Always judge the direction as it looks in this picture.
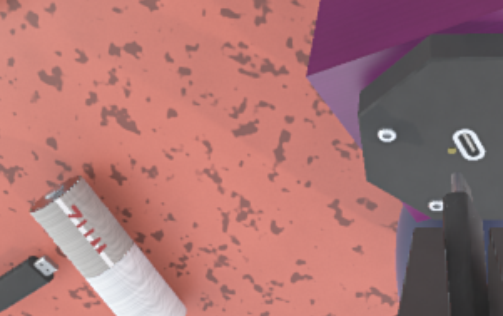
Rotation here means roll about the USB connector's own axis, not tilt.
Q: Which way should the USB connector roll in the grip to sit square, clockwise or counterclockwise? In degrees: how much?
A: 21 deg clockwise
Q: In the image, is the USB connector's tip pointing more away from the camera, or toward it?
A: Away
